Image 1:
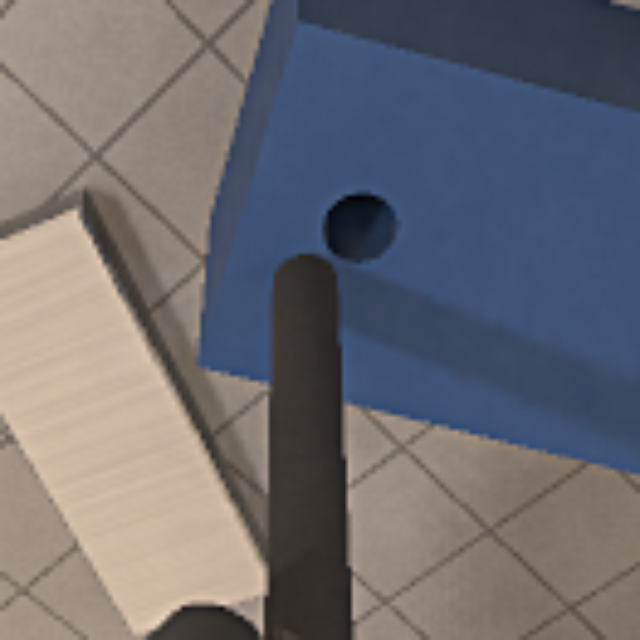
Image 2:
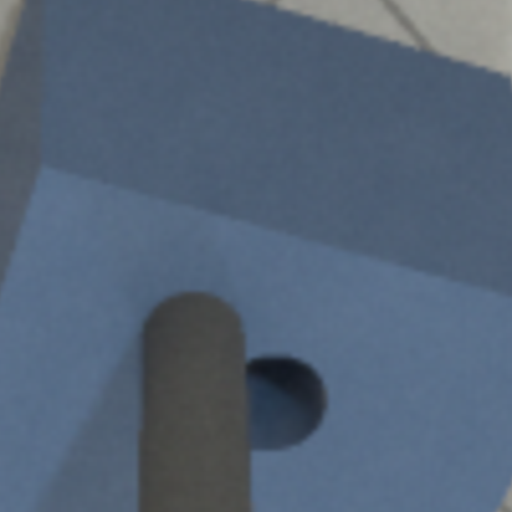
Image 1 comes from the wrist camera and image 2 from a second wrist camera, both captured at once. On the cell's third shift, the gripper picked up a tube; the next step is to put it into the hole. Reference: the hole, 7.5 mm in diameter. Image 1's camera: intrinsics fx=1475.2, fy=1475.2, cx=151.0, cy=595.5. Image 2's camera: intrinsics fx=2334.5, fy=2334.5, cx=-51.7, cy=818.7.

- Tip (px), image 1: (305, 283)
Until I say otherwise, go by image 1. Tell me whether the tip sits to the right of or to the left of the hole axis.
Left
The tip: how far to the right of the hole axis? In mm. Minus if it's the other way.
-6
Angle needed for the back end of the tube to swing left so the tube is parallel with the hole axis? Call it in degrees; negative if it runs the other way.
-1
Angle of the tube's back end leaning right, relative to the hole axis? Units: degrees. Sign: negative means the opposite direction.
-1
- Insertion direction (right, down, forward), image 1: [0.07, -0.62, 0.78]
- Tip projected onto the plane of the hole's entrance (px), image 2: (192, 331)
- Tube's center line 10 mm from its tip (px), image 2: (193, 417)
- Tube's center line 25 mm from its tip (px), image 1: (306, 420)
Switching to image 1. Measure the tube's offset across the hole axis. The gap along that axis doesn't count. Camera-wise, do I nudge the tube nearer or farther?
nearer
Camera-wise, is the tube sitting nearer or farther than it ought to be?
farther
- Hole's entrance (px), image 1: (359, 228)
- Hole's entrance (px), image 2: (271, 404)
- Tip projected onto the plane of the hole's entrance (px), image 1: (305, 280)
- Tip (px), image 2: (193, 337)
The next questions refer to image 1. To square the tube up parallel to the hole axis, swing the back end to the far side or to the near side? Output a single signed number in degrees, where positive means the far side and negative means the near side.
-2
